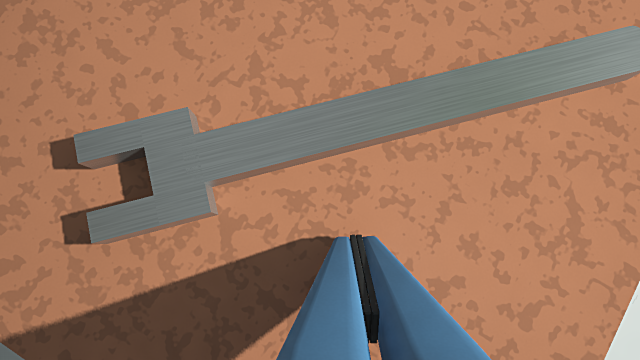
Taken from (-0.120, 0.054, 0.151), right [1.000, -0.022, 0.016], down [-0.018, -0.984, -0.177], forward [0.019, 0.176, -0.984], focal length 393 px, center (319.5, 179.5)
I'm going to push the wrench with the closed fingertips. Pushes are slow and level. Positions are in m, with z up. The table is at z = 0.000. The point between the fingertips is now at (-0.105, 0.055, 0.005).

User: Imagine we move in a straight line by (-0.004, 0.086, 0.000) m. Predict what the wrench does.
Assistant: It slides, and turns clockwise by about 20° (seen from above).
